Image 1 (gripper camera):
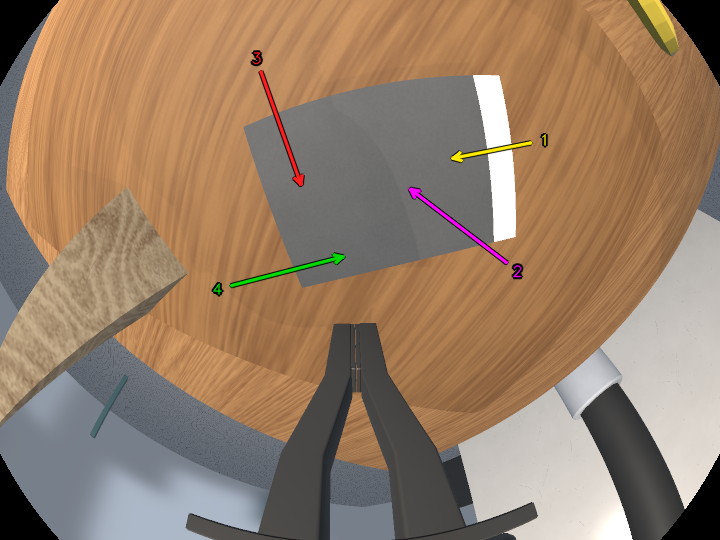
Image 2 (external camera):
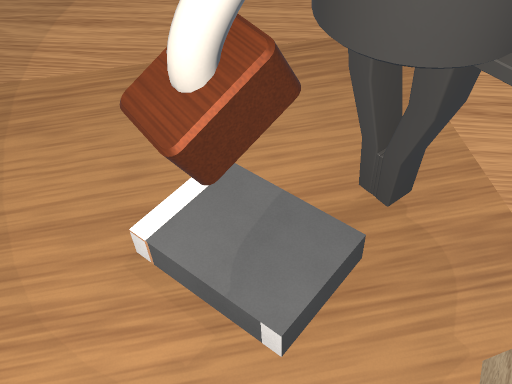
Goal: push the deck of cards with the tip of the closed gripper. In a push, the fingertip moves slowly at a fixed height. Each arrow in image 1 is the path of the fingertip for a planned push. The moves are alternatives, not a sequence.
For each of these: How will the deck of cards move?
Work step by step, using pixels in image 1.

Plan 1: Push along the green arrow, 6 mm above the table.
Center of mass: (394, 174)
Path: (231, 285) to (342, 256)
Looking along the push, its line passes 27 mm right of the center of mass.
Pushing on the right turns it counterclockwise.
Answer: It slides, and turns counterclockwise by about 15° (seen from above).

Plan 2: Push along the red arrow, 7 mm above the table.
Center of mass: (394, 174)
Path: (261, 71) to (300, 184)
Looking along the push, its line passes 32 mm right of the center of mass.
Pushing on the right turns it counterclockwise.
Answer: It slides, and turns counterclockwise by about 30° (seen from above).
